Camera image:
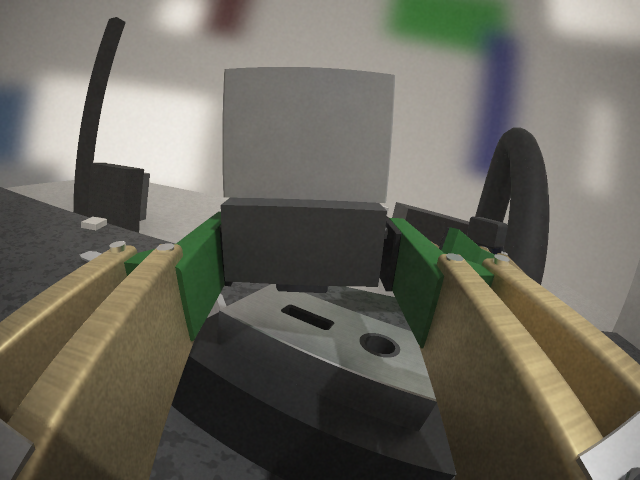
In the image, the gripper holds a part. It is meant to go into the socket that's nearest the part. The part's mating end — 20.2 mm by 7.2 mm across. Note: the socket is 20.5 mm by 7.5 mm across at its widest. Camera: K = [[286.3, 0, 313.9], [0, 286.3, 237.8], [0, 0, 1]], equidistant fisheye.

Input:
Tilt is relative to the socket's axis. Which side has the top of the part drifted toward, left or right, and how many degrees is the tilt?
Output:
Left, 9°

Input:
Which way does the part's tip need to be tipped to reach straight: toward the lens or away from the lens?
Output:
Toward the lens, by 7°.

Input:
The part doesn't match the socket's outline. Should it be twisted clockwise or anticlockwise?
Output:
clockwise

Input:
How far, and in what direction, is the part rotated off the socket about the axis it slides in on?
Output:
26 degrees counterclockwise

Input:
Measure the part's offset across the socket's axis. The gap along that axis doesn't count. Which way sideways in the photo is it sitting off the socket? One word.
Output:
left

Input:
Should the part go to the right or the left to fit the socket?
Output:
It should go to the right.

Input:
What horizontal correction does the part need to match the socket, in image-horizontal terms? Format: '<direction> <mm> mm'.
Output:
right 4.7 mm
